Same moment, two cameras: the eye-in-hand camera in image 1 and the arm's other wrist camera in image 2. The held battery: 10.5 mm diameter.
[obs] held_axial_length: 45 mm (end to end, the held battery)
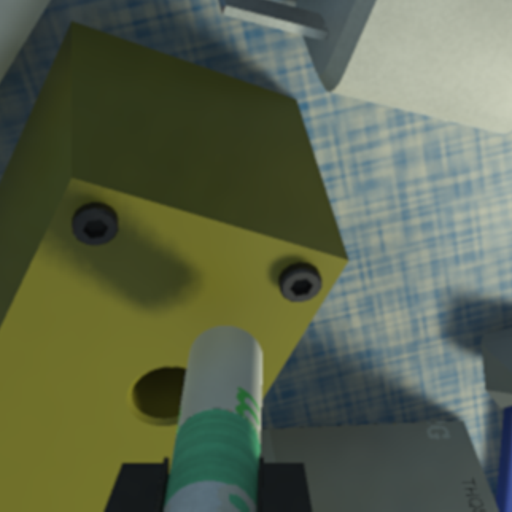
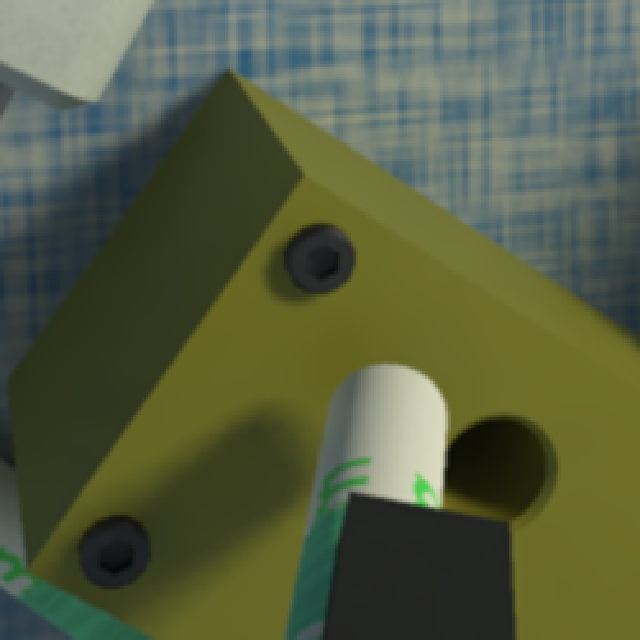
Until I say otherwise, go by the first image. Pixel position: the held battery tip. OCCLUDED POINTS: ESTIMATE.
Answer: [226, 357]
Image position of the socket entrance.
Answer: [168, 396]
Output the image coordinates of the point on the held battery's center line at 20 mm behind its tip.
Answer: [218, 436]
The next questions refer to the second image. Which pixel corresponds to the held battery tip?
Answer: [387, 415]
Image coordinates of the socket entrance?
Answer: [494, 476]
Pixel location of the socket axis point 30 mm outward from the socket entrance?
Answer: [603, 635]
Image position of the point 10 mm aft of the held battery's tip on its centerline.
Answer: [380, 476]
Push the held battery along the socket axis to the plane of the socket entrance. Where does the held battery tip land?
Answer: [369, 384]
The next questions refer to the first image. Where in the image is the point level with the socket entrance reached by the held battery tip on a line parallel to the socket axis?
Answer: [220, 322]
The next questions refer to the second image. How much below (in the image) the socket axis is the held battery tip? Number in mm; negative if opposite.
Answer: -10.8
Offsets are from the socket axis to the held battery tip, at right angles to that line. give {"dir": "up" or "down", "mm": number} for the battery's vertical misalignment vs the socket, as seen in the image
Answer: {"dir": "up", "mm": 10.8}
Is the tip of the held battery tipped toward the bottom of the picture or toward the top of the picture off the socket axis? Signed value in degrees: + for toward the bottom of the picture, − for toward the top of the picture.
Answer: -6
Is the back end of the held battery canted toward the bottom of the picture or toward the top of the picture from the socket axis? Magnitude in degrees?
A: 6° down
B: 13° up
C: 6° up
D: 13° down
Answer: A
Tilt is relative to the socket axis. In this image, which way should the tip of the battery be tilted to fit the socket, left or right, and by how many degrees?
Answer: Left, 17 degrees
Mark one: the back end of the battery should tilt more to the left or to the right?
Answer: right
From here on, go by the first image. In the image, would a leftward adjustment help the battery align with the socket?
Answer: Yes
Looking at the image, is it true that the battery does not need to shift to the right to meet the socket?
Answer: Yes
